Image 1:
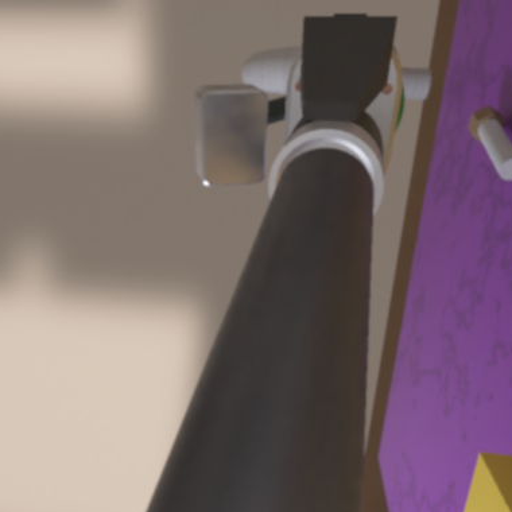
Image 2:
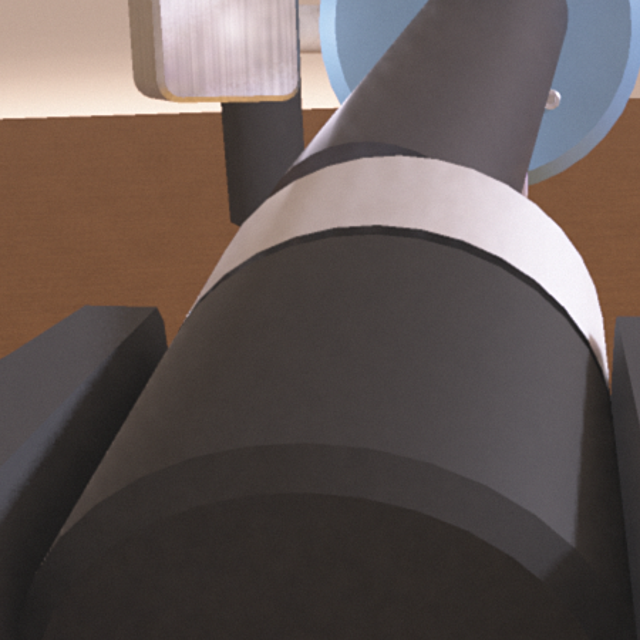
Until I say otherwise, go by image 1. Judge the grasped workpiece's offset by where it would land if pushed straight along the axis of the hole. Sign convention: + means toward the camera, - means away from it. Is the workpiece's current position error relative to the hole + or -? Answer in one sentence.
The error is +.
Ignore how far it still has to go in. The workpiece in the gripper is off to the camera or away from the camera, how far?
To the camera, 6.1 mm.
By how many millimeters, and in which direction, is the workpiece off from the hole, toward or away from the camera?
6.1 mm toward the camera
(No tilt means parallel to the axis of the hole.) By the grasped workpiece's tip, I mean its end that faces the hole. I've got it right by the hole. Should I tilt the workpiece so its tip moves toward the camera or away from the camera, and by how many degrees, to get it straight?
Tip away from the camera, 5°
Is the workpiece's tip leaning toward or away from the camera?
It's leaning toward the camera.
